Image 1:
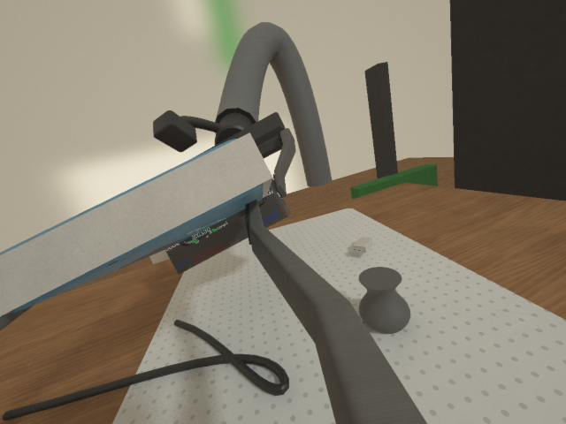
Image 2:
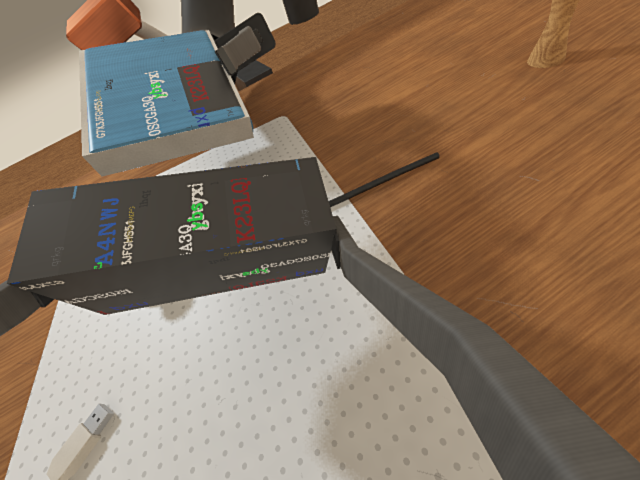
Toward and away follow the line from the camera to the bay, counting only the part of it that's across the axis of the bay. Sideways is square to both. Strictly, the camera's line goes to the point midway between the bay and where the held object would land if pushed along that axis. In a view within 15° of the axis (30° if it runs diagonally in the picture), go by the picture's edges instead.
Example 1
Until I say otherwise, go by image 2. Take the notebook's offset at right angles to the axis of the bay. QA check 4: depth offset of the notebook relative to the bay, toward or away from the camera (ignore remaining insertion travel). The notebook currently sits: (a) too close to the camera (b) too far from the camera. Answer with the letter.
b
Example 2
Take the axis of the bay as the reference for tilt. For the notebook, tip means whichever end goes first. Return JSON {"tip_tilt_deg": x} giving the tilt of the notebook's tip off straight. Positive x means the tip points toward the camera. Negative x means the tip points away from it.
{"tip_tilt_deg": 6.7}
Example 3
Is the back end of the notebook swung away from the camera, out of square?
Yes
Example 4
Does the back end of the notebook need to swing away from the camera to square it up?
No
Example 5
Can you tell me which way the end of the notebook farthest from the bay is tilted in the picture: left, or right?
Left
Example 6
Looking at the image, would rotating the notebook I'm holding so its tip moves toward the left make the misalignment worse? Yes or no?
No
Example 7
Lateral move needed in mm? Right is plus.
6 mm
